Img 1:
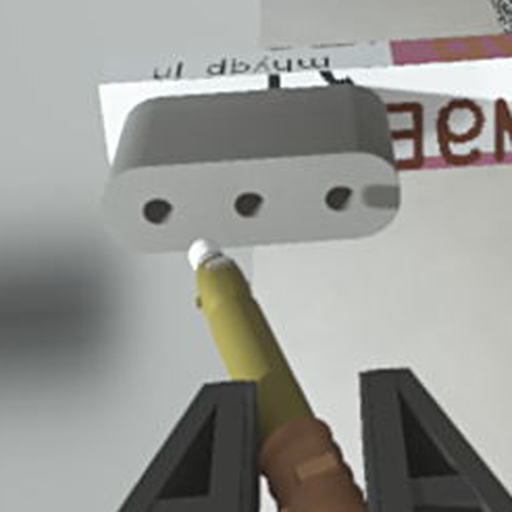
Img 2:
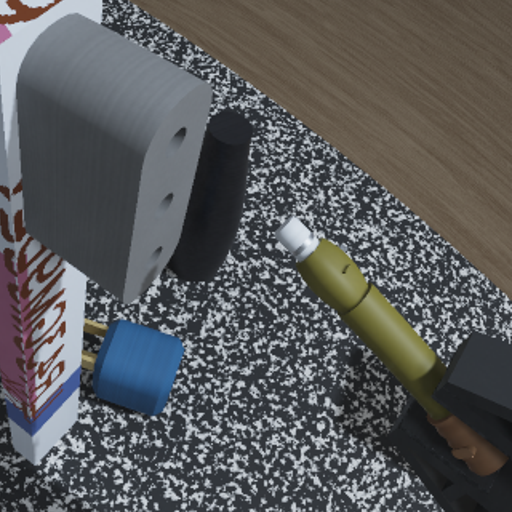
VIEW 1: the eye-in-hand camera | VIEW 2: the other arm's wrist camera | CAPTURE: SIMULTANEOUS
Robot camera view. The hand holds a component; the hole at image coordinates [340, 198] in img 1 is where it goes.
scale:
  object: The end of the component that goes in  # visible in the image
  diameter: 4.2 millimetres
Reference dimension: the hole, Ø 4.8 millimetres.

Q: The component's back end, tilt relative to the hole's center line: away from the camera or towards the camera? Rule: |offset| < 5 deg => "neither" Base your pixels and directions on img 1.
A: neither

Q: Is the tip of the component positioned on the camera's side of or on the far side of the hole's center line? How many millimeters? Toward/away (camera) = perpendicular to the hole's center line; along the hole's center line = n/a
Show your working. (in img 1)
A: Img 1: leading end at (203, 249), hole at (340, 198)
Img 2: leading end at (283, 225), hole at (153, 258)
Let g be the gap along the axis, d the offset away from img 1's camera, and s the offset to the right in img 1
s ≈ -20.1 mm
In img 1 it looks 5.2 mm out along the axis: 0.59 g + 0.81 d + 0.08 s = 5.2
In img 2 it looks 12.5 mm out along the axis: 0.97 g - 0.15 d + 0.21 s = 12.5
Solving: g = 16.7 mm, d = -3.7 mm
So: camera's side, 3.7 mm

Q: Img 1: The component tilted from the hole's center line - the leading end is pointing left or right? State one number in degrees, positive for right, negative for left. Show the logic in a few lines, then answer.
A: Leading end at (203, 249)
30 mm back along its center line: (273, 401)
If it were straight, that would be at (182, 426)
The difference has a component of 90.2 px right
At about 8.95 px/mm, that's 90.2 / 8.95 = 10.1 mm
Its back end leans asin(10.1 / 30) = 20° that way, so its leading end points left
So: -20

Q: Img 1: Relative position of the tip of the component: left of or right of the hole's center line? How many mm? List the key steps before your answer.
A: Leading end at (203, 249), hole at (340, 198)
Gap along the axis ≈ 16.6 mm
Pushed straight in, it lands at (212, 179)
Its miss has a component of 128.4 px left
Scale that way ≈ 6.4 px/mm
Offset = 128.4 / 6.4 = 20.1 mm
So: left, 20.1 mm
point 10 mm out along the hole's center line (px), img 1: (343, 239)
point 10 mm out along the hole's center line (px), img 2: (202, 293)
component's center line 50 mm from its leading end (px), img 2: (491, 454)
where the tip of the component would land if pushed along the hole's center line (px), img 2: (188, 163)

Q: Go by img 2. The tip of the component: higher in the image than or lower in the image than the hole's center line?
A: higher

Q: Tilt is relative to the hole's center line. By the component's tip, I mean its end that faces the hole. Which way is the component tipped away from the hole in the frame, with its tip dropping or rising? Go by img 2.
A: rising

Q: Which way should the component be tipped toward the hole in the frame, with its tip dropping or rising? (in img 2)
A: dropping
